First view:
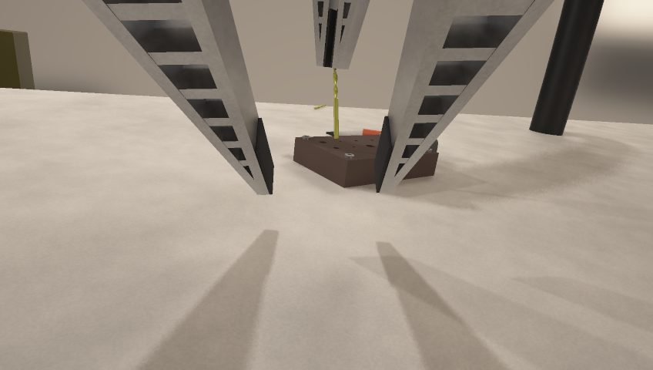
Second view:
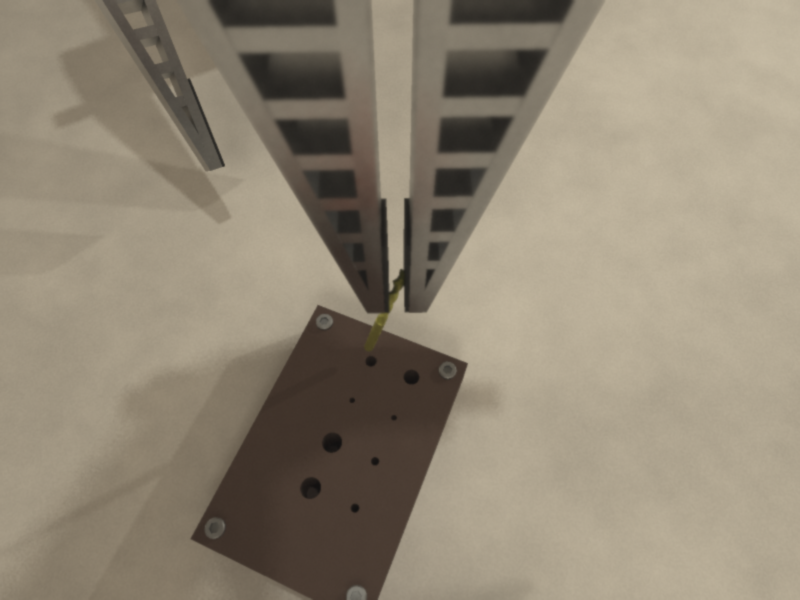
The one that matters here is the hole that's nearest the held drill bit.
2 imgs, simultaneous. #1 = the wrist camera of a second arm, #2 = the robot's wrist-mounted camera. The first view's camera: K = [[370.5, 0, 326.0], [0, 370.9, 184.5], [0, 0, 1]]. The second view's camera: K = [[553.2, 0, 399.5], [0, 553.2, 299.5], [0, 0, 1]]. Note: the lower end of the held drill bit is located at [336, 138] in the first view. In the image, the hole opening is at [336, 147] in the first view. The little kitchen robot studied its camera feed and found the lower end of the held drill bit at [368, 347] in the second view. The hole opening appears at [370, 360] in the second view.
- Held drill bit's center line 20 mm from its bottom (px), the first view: [335, 106]
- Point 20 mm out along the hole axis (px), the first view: [340, 116]
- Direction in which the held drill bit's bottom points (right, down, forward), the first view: [0.03, 0.98, 0.19]
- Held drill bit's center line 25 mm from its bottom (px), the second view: [381, 319]
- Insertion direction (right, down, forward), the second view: [0.00, 0.45, 0.89]
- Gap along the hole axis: 6 mm
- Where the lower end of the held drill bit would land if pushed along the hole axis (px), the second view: [369, 354]
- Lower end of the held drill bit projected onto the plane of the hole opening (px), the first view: [335, 148]
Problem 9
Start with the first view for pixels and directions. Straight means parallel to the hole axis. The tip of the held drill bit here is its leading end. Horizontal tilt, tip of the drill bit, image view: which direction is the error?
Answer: Right
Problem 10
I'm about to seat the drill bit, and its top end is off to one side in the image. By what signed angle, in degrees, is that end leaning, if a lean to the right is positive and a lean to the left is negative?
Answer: -9°
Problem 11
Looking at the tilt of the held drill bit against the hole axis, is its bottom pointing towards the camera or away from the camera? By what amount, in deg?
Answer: 8° towards
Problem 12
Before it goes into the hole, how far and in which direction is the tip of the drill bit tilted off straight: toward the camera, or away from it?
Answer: 8° toward the camera
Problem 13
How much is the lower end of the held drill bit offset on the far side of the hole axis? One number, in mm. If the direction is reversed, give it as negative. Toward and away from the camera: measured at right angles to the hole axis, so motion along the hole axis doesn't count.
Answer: -2
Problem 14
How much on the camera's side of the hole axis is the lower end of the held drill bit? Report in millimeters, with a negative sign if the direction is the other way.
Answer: 2
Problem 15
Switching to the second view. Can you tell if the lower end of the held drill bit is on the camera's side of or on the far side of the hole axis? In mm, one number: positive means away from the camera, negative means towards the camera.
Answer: 2
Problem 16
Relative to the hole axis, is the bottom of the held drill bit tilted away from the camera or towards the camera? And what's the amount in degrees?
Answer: 5° away
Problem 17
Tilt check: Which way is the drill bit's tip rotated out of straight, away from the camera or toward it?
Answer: The tip is rotated 5° away from the camera.
